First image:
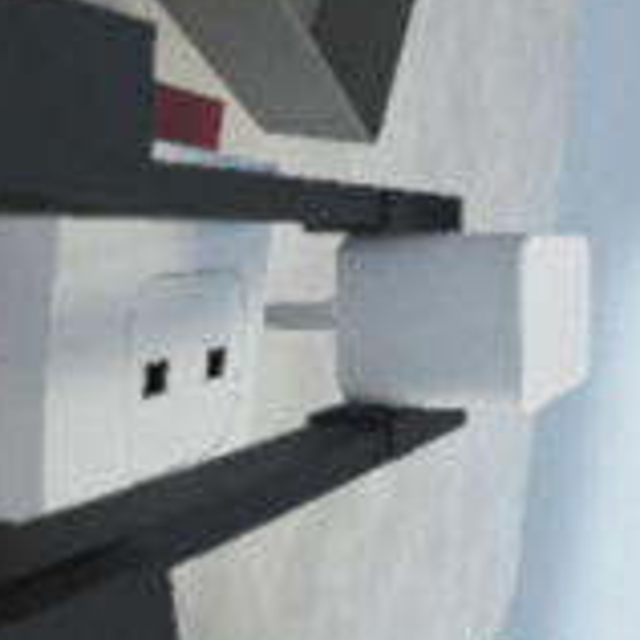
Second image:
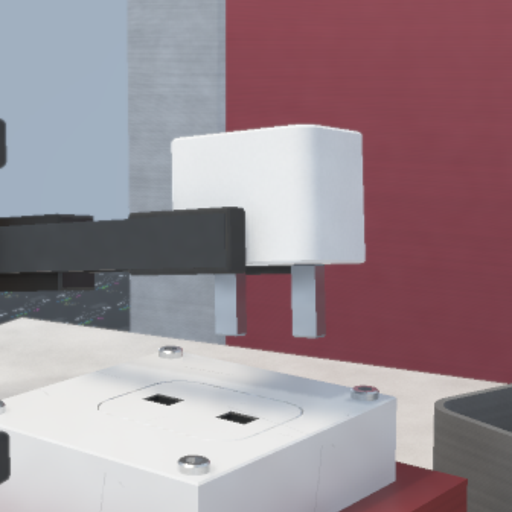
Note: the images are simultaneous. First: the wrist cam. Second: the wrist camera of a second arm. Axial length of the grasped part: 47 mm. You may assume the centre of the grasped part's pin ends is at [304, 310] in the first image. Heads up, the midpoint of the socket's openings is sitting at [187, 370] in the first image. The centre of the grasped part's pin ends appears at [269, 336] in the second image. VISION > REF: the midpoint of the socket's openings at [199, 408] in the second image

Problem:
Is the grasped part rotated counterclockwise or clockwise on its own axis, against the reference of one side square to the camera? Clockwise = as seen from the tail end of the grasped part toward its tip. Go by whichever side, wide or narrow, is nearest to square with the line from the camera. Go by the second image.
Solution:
Clockwise
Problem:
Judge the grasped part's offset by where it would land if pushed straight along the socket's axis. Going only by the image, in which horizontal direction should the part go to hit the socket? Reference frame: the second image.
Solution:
Leftward
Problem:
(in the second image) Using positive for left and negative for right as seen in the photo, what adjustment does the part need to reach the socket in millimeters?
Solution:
+16.2 mm
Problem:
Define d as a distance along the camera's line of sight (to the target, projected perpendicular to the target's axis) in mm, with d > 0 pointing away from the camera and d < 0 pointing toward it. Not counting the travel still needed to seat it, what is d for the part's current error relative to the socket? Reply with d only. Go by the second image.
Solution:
3.5
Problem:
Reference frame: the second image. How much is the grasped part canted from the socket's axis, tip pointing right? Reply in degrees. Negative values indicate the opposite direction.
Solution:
+1
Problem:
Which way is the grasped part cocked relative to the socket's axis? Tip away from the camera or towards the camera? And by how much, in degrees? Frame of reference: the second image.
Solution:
Towards, 12°
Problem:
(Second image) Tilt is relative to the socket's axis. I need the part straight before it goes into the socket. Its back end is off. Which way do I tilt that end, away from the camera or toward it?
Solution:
Toward the camera.
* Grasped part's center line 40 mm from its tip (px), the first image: [519, 313]
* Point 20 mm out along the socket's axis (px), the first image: [291, 392]
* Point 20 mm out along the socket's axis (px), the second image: [199, 324]
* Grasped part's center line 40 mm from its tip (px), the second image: [265, 165]
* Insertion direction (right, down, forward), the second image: [0.01, 0.99, 0.14]
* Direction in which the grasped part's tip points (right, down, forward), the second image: [0.01, 1.00, -0.07]
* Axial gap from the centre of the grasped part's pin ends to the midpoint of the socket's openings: 16.5 mm
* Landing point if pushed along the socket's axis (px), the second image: [268, 405]
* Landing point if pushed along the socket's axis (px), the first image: [222, 296]
